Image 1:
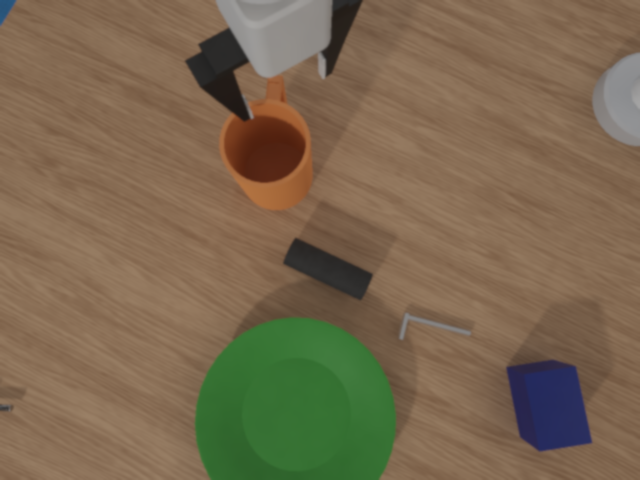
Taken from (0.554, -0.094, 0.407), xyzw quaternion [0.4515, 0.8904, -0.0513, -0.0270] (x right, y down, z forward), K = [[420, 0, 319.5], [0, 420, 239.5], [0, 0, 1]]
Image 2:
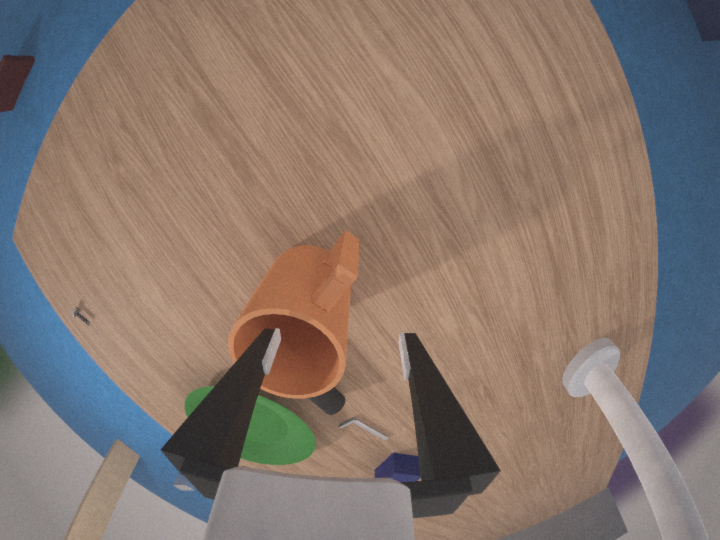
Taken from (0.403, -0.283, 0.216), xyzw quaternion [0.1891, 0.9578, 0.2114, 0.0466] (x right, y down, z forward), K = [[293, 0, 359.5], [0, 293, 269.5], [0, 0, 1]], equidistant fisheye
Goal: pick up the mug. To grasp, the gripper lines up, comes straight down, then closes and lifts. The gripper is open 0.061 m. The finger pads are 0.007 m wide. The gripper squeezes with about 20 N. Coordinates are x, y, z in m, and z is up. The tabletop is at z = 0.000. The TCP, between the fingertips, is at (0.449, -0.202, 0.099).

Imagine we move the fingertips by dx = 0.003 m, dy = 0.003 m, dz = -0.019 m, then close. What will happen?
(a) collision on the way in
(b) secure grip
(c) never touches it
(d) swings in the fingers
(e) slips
b

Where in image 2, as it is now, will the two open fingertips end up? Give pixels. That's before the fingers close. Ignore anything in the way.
(286, 319) and (392, 322)

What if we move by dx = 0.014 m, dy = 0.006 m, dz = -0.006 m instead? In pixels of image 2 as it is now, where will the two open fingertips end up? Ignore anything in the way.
(267, 341) and (376, 345)

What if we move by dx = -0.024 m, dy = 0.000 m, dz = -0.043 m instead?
(329, 280) and (426, 282)
